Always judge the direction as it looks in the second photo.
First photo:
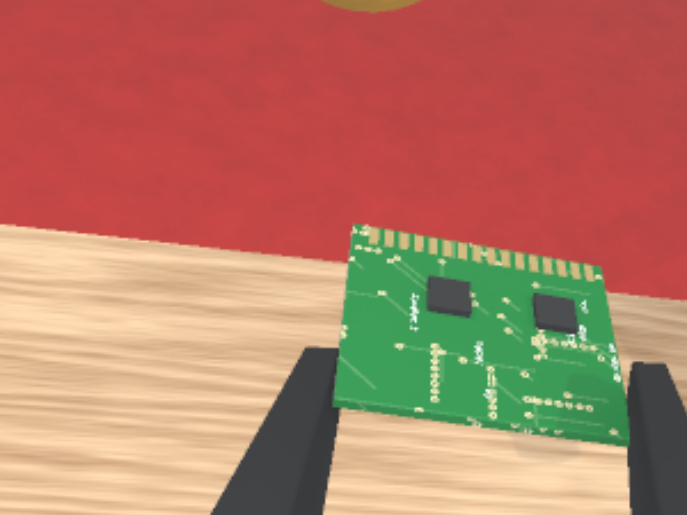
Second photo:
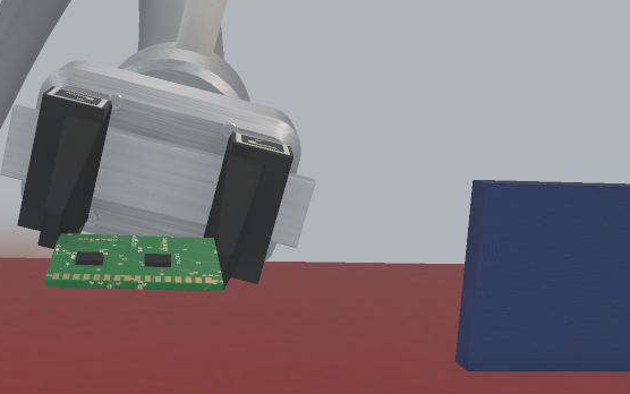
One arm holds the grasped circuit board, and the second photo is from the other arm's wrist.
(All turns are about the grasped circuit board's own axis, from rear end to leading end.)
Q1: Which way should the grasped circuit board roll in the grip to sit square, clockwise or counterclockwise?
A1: Clockwise
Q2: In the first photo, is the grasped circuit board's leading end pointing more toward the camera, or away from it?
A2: Away
